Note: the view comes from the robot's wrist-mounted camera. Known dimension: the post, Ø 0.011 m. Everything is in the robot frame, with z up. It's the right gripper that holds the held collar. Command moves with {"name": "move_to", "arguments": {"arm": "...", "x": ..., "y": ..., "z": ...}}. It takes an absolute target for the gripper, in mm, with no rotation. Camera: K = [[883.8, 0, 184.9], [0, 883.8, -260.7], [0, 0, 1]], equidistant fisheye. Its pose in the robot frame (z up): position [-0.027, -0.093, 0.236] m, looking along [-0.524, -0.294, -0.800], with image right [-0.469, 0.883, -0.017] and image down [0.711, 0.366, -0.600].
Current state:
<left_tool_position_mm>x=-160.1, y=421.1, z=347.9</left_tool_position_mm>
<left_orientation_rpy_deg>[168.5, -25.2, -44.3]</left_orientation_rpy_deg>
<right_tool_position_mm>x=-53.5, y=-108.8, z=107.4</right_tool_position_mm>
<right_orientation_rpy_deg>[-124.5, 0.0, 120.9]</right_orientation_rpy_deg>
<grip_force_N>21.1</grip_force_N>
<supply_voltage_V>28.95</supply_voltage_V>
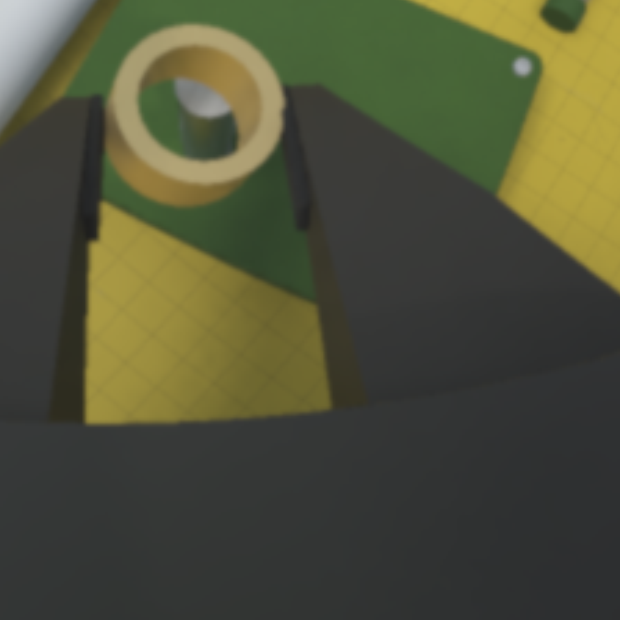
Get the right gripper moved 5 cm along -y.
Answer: {"name": "move_to", "arguments": {"arm": "right", "x": -53.5, "y": -158.8, "z": 107.4}}

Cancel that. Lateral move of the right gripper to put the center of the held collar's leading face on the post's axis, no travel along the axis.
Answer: {"name": "move_to", "arguments": {"arm": "right", "x": -64.3, "y": -109.7, "z": 107.4}}
